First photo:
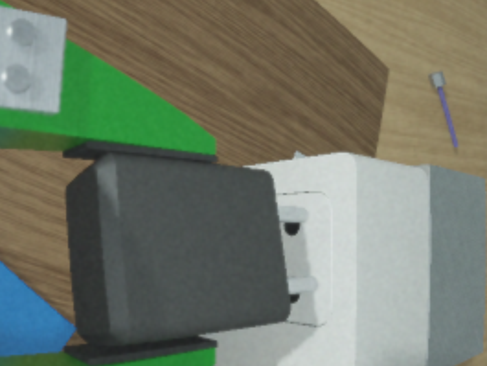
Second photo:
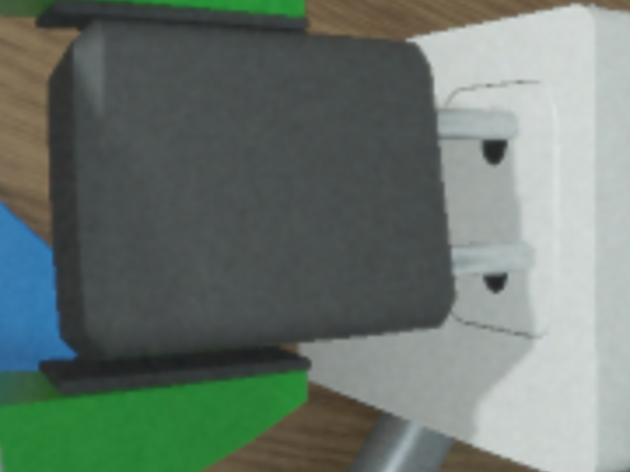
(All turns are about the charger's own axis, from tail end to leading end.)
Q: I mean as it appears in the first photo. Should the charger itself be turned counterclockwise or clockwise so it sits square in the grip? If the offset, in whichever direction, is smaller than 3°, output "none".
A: Clockwise
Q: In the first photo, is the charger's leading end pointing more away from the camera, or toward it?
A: Away
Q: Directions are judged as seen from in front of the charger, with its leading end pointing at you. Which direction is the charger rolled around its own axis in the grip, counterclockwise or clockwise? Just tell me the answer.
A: Clockwise
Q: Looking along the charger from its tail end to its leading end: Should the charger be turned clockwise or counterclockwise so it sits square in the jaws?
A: Clockwise
